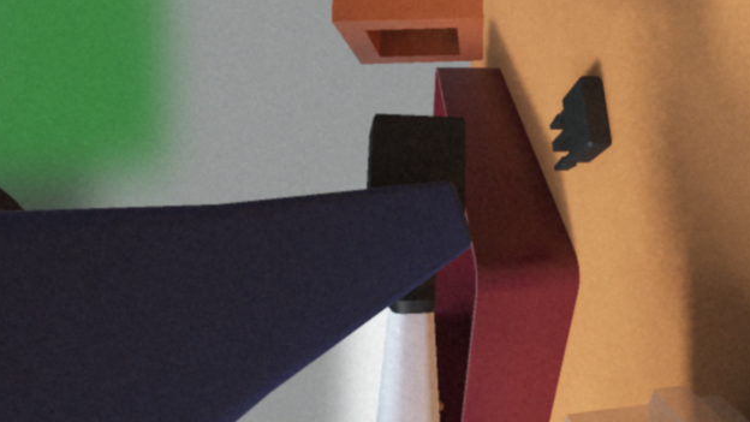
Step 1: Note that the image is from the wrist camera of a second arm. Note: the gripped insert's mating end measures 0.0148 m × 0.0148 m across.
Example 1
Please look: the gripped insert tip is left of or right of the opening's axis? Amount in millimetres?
0.2 mm left
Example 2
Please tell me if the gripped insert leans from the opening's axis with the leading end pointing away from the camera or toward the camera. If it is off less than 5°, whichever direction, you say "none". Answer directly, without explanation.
none
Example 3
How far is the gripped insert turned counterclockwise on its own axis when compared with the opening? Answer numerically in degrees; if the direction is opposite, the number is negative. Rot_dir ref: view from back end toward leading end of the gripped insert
-13
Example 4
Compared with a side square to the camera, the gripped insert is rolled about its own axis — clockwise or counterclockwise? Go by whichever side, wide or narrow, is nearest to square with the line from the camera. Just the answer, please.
Clockwise
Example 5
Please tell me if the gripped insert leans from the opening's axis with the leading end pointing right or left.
Right
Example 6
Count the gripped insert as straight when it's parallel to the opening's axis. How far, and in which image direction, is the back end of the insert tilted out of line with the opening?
2° to the left
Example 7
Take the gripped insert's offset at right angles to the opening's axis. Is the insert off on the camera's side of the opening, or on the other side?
the camera's side
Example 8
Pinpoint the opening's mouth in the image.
(416, 43)
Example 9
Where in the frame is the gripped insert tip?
(415, 123)
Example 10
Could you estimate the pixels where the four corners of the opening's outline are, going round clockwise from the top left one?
(364, 30), (457, 27), (460, 54), (380, 57)
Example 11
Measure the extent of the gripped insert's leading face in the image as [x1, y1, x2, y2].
[371, 113, 463, 132]
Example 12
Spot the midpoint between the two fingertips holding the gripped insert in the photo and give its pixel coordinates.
(447, 214)
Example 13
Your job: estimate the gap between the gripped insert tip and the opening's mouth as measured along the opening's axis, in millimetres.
15.3
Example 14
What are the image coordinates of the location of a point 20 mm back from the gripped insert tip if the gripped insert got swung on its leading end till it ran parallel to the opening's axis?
(415, 243)
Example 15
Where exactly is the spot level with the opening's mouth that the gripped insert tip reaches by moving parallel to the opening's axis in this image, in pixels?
(414, 39)
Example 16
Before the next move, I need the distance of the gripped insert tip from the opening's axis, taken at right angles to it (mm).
2.0
